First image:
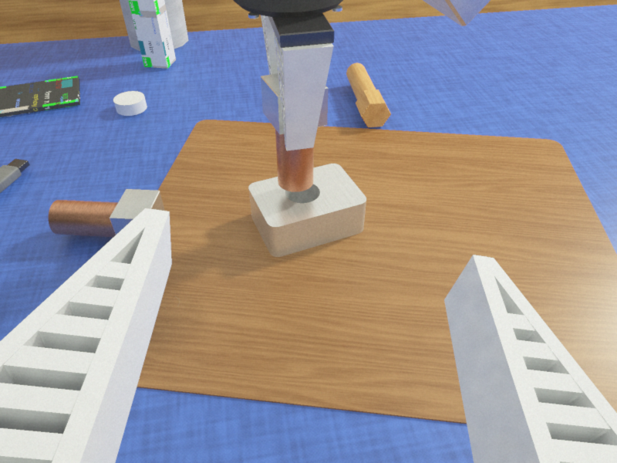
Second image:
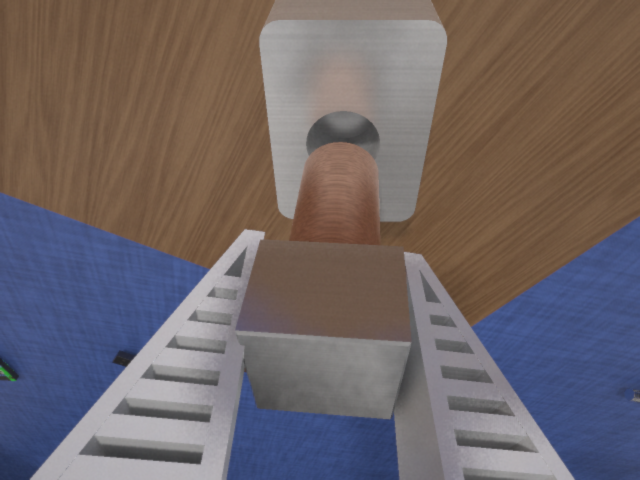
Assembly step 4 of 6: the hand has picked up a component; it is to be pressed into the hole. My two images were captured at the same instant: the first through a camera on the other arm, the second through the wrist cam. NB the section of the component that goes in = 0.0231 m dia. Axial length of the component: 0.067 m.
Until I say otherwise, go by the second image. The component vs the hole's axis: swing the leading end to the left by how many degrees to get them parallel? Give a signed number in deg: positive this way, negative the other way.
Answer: +1.9
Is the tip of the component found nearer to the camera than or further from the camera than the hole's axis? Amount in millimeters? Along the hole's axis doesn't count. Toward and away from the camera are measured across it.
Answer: Further, 4.5 mm
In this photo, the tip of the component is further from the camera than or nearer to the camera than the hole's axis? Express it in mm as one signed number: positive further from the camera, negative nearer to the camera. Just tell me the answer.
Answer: +4.5
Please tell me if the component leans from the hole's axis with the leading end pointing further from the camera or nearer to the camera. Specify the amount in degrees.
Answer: Further, 1.0°
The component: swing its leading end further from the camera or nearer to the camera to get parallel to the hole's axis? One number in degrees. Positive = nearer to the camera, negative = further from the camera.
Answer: +1.0
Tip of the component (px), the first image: [295, 181]
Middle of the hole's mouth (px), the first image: [302, 192]
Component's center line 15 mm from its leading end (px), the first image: [295, 161]
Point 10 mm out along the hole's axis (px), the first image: [302, 180]
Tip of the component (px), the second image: [340, 175]
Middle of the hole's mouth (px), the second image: [342, 145]
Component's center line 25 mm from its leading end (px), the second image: [335, 230]
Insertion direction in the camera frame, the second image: [0.05, -0.70, 0.71]
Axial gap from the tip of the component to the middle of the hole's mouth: 9.7 mm
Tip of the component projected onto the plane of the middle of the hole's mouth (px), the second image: [341, 157]
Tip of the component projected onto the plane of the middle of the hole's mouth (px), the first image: [295, 193]
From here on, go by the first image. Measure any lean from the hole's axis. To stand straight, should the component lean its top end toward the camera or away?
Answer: toward
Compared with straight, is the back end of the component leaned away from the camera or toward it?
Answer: Away from the camera
